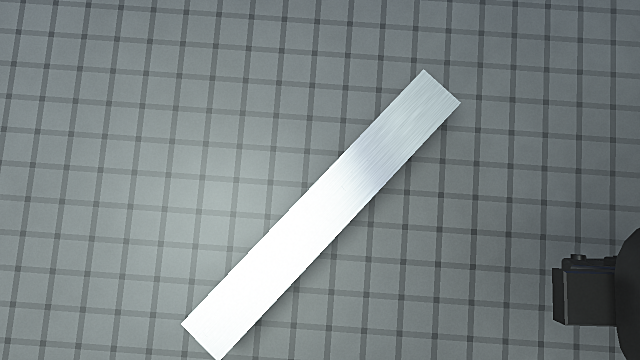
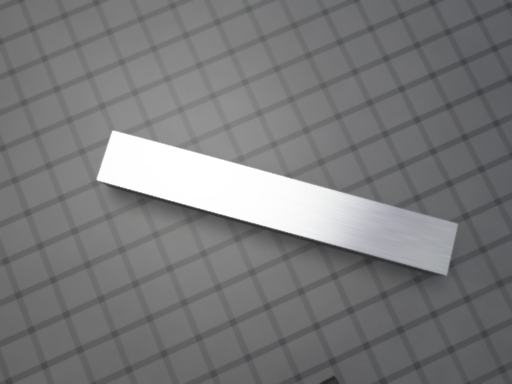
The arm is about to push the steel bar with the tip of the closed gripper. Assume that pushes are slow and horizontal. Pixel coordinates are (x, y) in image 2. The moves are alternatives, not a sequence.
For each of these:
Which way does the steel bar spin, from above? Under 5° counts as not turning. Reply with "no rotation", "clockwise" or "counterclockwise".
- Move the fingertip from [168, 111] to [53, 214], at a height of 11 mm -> counterclockwise
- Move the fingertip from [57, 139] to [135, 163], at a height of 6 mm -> no rotation
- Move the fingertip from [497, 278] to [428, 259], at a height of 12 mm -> no rotation
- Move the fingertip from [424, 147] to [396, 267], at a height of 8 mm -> clockwise
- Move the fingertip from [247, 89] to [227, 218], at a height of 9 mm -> counterclockwise
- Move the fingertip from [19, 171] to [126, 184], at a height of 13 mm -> no rotation
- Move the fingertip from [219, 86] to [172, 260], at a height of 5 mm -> counterclockwise
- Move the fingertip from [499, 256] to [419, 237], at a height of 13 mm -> no rotation
